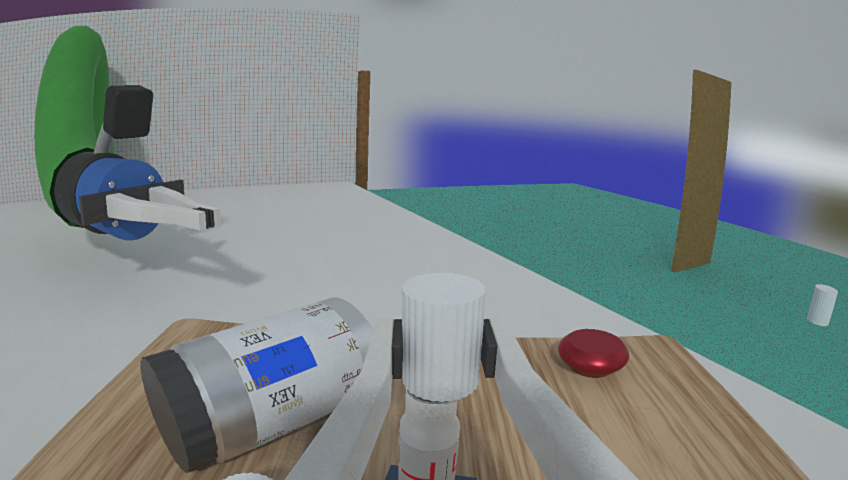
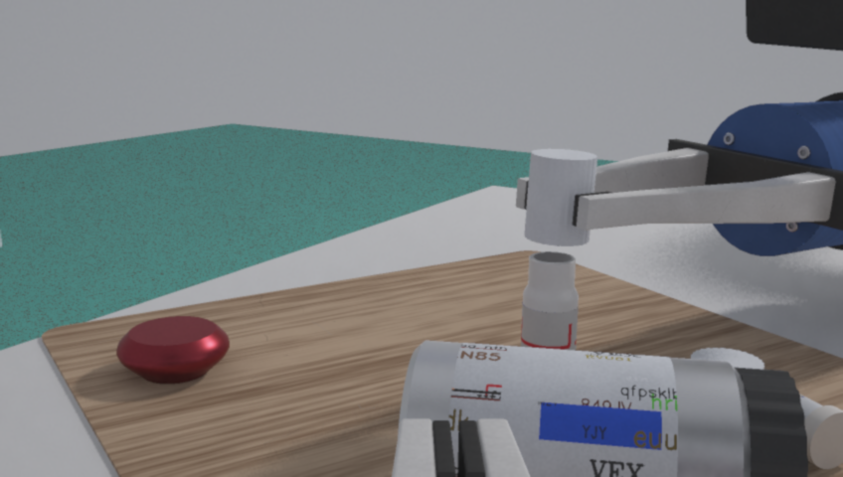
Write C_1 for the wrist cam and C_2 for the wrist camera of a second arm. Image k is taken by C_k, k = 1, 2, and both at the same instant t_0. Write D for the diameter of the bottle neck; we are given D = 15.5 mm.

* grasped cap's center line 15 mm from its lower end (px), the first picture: x=442, y=333
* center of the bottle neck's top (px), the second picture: x=552, y=257
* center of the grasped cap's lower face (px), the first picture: x=440, y=379
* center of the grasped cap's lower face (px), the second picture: x=556, y=237
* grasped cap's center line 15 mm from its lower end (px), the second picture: x=560, y=194
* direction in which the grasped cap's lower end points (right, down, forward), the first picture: [-0.01, 0.96, 0.26]
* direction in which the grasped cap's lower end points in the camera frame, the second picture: [-0.05, 0.96, 0.26]
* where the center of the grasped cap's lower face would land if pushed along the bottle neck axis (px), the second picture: x=555, y=254
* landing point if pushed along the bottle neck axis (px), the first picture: x=439, y=396
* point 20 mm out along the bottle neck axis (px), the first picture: x=435, y=329
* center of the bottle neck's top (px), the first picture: x=432, y=389
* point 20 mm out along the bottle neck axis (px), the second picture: x=555, y=198
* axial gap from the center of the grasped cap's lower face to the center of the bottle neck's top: 5.8 mm
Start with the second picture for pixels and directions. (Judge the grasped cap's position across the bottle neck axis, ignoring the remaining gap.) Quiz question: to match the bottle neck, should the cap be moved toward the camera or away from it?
Toward it
